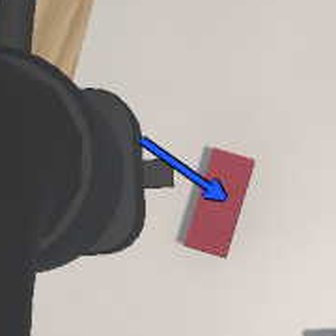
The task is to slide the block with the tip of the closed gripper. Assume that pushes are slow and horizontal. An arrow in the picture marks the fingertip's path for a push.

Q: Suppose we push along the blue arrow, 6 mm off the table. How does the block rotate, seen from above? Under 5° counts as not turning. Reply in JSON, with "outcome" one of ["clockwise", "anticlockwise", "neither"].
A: {"outcome": "clockwise"}
